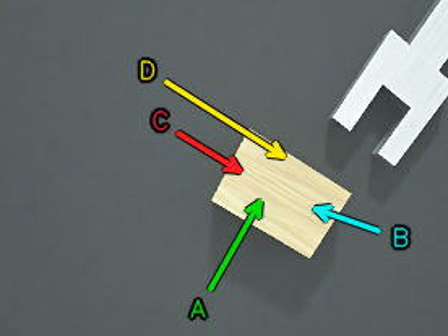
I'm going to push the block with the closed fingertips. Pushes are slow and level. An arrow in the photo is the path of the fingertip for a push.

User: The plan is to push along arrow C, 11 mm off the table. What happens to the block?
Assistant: It slides along with almost no turn.
